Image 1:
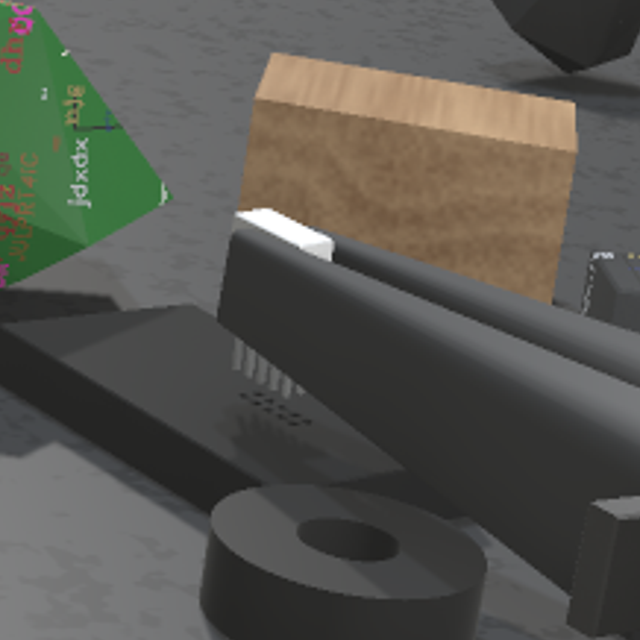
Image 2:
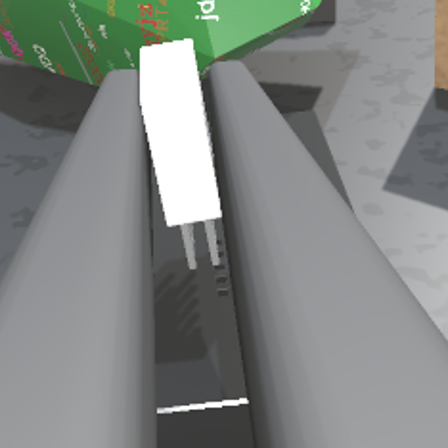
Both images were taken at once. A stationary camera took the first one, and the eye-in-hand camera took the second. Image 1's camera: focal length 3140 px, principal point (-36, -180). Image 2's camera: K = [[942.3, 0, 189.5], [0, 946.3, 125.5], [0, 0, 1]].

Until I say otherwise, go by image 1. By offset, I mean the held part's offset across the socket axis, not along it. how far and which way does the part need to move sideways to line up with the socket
2.0 mm right

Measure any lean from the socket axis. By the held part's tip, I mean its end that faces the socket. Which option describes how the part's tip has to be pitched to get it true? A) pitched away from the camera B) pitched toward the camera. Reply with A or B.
B

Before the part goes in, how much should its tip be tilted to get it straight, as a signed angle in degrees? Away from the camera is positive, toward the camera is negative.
-3°

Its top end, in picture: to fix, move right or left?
right

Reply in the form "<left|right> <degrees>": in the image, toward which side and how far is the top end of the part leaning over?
left 3

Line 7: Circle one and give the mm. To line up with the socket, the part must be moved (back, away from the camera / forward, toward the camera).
Back, away from the camera, 3.7 mm

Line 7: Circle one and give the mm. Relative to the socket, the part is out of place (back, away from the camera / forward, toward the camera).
Forward, toward the camera, 3.7 mm

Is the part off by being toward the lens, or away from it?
Toward the lens, 3.7 mm.
